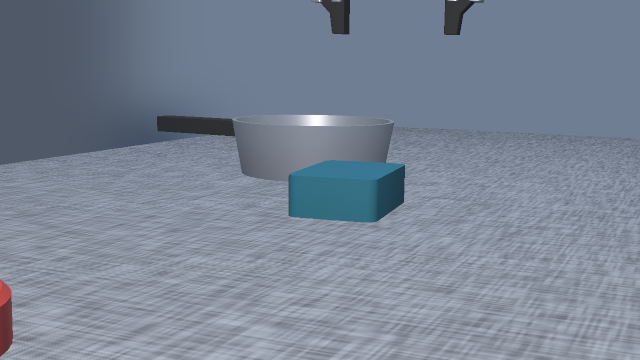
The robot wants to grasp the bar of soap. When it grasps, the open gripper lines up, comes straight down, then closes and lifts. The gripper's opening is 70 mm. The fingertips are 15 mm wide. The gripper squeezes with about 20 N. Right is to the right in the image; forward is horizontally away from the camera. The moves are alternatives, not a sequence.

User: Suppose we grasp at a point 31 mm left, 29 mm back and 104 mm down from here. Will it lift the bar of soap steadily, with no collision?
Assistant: Yes

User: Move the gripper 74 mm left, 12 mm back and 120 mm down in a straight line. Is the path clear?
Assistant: No.

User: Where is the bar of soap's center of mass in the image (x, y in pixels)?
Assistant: [349, 188]

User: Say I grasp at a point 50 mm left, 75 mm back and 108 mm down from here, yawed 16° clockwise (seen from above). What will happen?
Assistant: It slips out as the fingers close.

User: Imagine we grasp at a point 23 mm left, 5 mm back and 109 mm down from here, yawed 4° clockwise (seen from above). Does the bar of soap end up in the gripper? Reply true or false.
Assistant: true

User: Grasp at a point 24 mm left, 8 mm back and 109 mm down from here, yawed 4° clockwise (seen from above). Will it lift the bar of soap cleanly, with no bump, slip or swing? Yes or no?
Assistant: Yes

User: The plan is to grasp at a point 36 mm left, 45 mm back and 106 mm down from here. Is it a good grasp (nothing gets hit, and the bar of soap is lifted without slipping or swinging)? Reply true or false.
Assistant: true

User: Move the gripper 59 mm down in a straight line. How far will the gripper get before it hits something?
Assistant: All the way

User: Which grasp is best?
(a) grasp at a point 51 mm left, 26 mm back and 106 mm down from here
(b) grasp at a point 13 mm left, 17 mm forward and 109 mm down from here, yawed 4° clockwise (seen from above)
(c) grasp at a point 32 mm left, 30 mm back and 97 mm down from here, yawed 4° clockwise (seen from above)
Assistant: (c)

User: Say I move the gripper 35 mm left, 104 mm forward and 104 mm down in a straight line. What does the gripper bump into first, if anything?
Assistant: The pan

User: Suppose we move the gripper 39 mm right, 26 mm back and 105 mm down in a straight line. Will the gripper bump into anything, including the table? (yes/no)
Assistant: yes

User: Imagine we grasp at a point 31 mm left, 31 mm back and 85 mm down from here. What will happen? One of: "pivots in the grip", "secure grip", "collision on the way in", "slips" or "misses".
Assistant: misses

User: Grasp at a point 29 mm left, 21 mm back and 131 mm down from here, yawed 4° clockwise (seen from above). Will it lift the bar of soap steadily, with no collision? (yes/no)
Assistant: no

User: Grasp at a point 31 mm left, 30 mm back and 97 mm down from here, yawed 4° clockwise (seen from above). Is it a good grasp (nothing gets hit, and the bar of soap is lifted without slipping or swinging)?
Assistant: Yes.
